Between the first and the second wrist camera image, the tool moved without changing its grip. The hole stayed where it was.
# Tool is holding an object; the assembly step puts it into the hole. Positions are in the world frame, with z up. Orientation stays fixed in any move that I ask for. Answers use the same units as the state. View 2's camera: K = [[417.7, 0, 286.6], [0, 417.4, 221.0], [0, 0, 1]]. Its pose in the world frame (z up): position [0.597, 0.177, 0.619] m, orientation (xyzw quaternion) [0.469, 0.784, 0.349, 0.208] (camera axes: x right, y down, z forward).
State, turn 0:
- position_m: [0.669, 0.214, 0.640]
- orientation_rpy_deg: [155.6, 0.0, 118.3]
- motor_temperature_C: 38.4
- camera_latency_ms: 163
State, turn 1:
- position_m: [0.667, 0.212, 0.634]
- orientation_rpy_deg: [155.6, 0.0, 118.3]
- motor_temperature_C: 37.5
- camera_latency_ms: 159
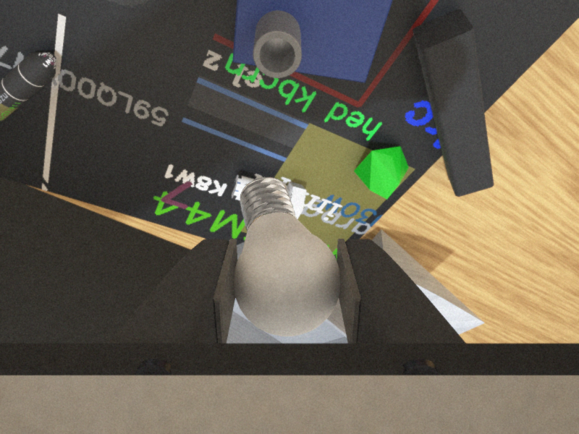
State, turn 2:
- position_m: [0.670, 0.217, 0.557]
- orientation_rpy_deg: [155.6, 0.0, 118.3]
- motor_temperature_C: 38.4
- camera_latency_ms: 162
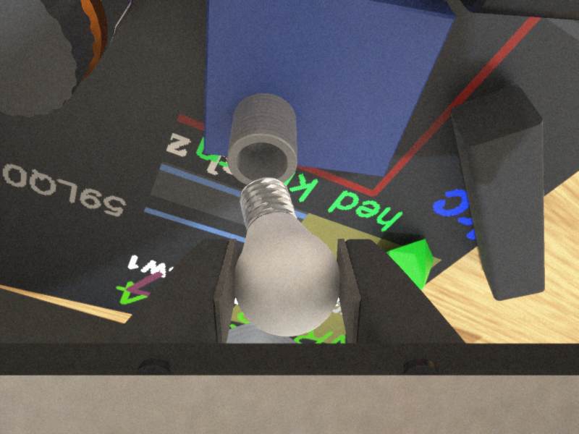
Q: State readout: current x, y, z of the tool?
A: [0.670, 0.217, 0.557]
